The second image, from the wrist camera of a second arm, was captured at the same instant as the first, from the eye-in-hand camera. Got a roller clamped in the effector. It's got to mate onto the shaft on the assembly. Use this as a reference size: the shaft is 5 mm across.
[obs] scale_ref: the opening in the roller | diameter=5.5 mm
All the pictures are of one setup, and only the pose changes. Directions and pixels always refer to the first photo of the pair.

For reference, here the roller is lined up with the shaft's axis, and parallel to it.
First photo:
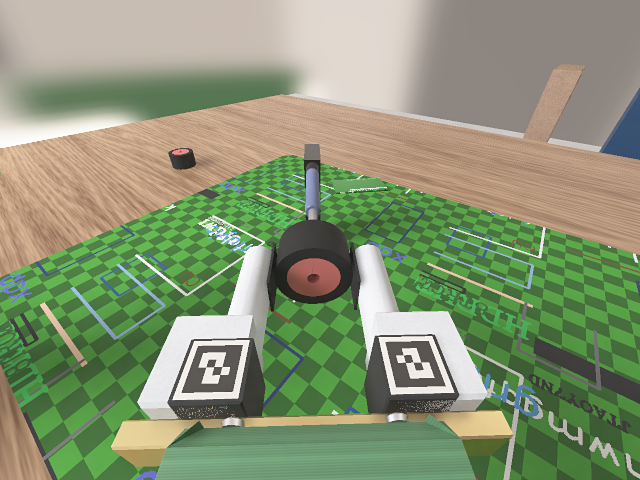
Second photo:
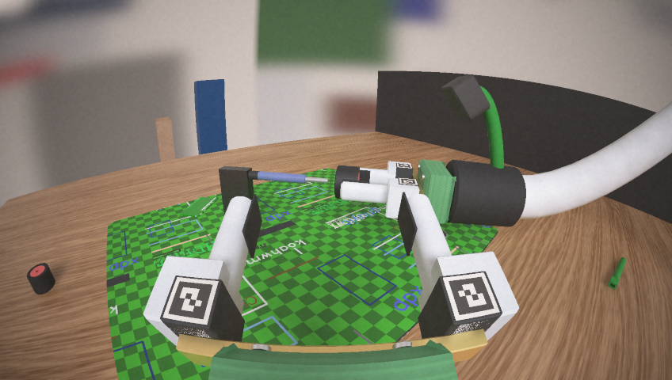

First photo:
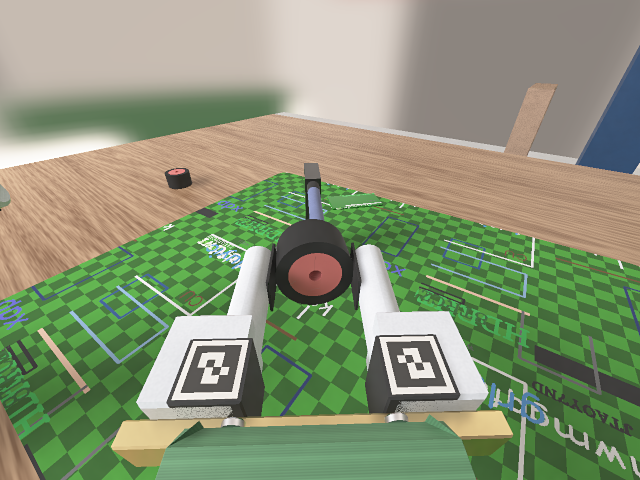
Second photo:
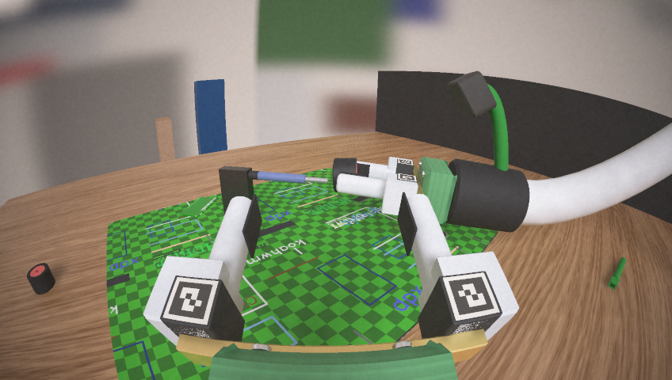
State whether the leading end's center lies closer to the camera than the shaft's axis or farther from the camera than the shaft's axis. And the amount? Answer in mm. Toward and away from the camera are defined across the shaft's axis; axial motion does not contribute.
9 mm closer
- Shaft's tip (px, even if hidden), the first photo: (320, 252)
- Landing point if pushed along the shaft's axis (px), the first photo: (310, 239)
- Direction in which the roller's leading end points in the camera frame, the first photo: [-0.12, -0.51, 0.85]

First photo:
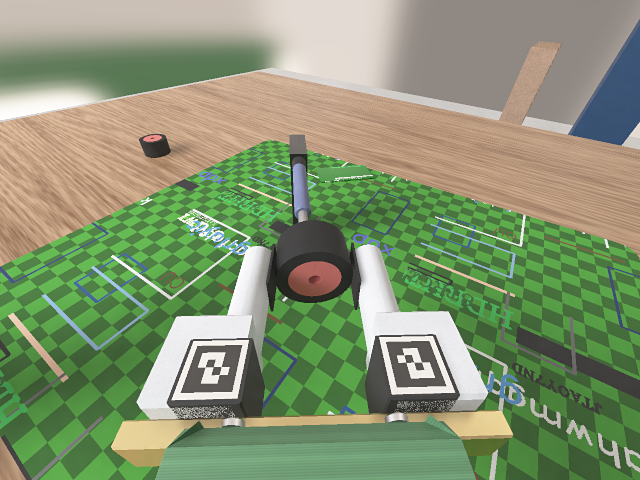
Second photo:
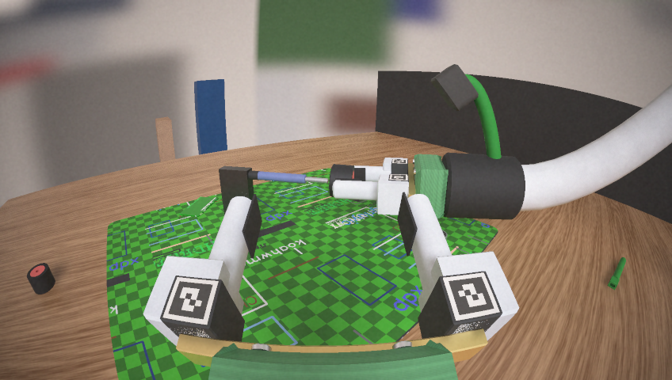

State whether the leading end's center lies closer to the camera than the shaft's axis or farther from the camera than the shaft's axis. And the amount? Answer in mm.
0 mm
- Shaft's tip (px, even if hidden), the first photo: (305, 241)
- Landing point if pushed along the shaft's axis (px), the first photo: (310, 241)
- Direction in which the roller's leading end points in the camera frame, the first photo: [-0.09, -0.66, 0.74]

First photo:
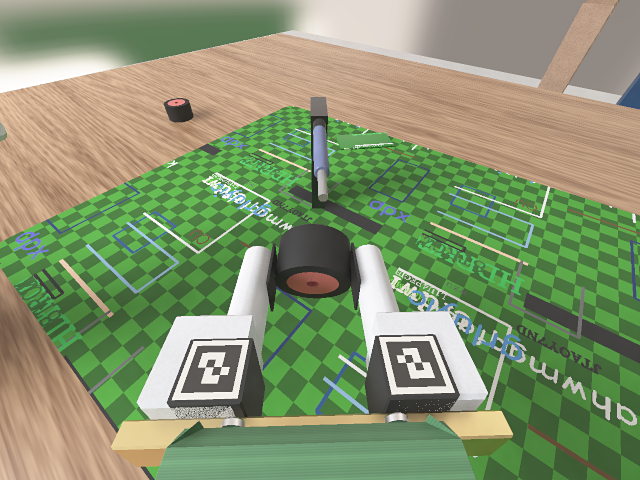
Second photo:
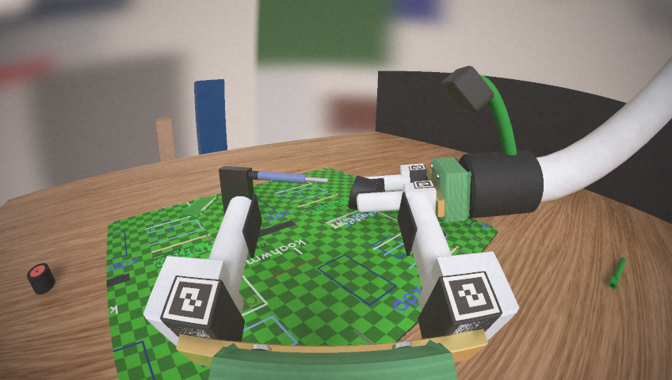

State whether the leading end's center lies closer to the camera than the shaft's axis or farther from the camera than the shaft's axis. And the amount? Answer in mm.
7 mm farther
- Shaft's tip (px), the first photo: (323, 197)
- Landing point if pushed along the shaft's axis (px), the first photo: (314, 208)
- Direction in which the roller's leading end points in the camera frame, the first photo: [0.04, -0.83, 0.55]

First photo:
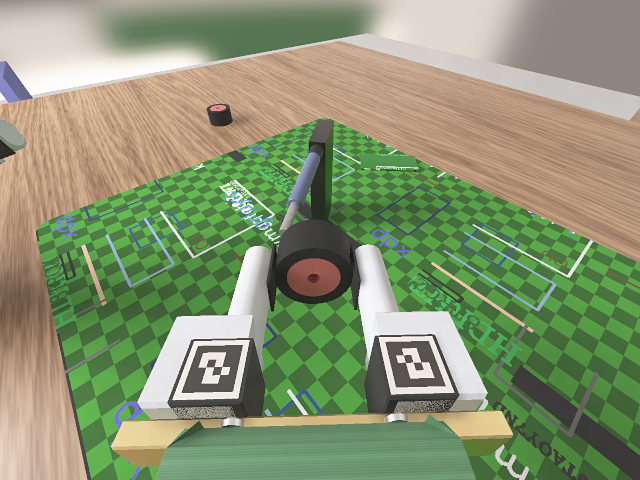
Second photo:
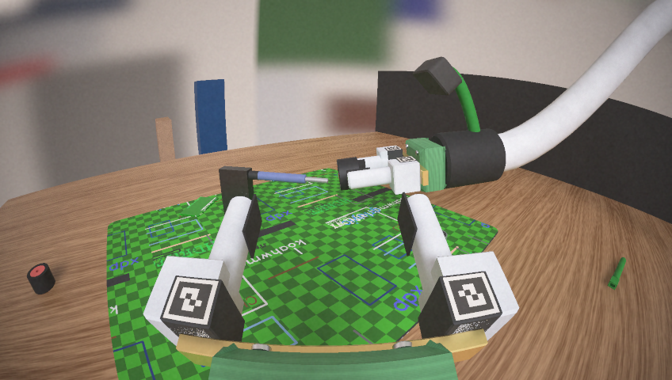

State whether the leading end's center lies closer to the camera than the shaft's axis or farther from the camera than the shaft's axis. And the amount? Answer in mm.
6 mm closer
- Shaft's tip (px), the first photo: (283, 233)
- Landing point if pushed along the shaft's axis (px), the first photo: (316, 235)
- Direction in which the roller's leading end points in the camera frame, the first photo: [-0.03, -0.61, 0.79]

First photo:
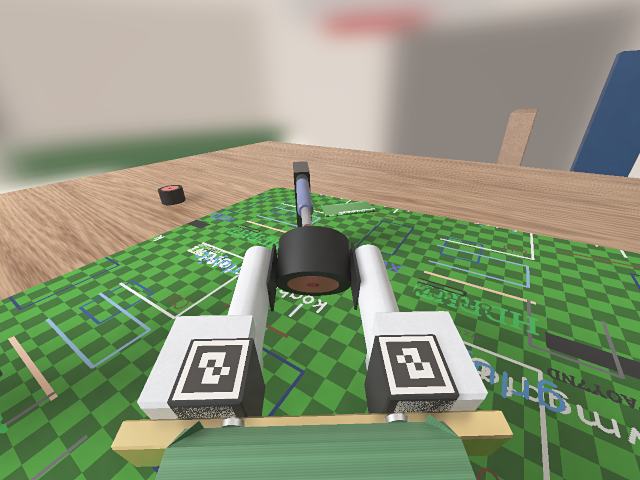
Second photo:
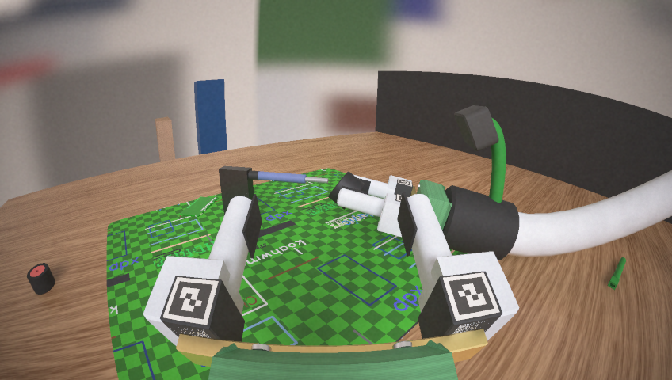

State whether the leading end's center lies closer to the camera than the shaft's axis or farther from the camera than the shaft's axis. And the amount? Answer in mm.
3 mm farther
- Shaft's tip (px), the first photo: (307, 228)
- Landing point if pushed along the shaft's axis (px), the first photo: (312, 233)
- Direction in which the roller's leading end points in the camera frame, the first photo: [0.01, -0.88, 0.47]
